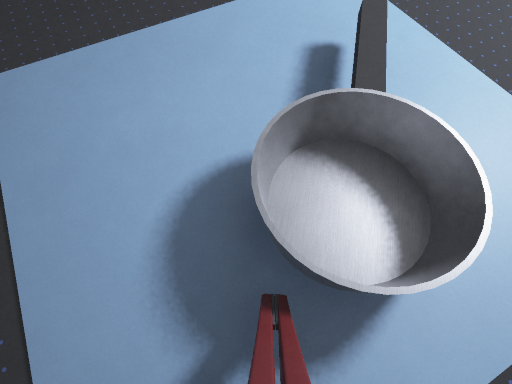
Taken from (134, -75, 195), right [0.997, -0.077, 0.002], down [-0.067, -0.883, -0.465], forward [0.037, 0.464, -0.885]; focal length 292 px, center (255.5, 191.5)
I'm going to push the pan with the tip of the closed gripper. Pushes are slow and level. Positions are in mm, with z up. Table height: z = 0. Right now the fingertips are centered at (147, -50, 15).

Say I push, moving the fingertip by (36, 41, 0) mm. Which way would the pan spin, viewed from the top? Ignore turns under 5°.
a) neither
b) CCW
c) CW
a
